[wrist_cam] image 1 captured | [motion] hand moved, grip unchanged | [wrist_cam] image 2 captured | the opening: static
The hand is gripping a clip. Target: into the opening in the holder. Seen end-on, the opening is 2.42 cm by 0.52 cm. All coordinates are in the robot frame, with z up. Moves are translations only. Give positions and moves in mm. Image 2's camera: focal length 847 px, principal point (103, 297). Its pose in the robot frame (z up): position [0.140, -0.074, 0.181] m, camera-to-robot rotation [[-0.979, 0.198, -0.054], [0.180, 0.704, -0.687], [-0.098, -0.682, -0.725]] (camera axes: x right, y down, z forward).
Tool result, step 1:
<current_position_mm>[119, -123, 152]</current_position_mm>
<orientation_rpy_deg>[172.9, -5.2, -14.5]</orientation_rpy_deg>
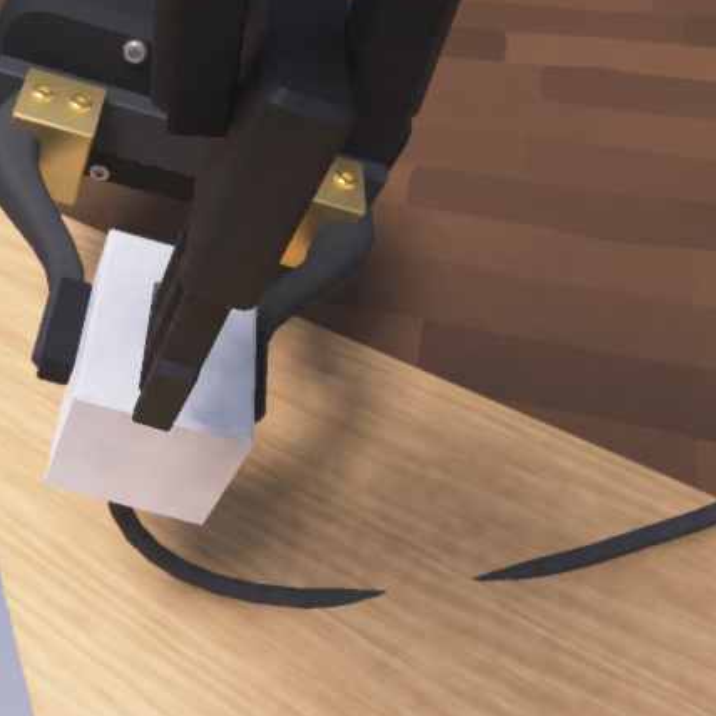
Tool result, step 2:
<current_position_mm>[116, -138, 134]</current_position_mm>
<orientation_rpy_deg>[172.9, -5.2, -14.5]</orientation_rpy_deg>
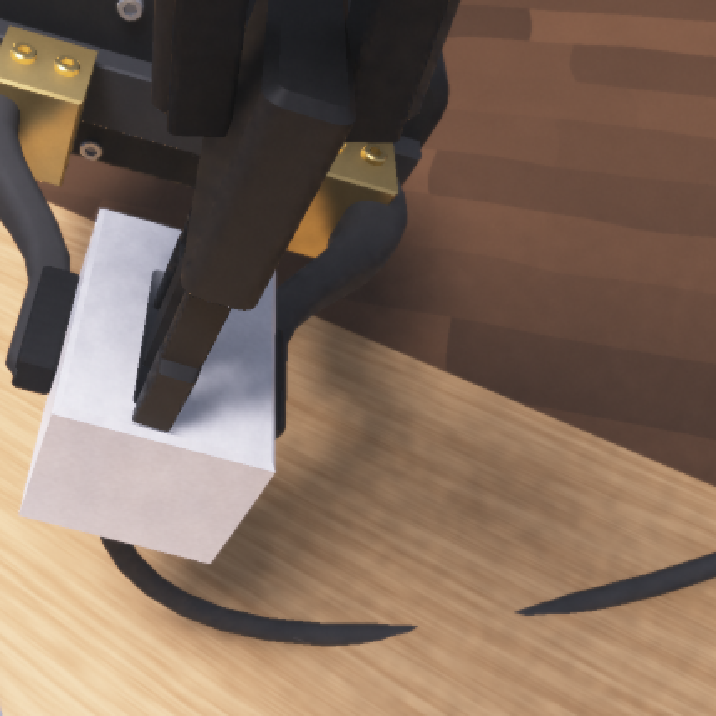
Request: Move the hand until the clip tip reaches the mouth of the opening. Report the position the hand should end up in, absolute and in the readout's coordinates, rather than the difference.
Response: [115, -142, 133]

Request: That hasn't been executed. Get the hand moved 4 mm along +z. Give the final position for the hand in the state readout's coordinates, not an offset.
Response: [116, -138, 138]

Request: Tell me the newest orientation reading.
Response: [172.9, -5.2, -14.5]

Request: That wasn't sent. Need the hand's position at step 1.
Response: [119, -123, 152]
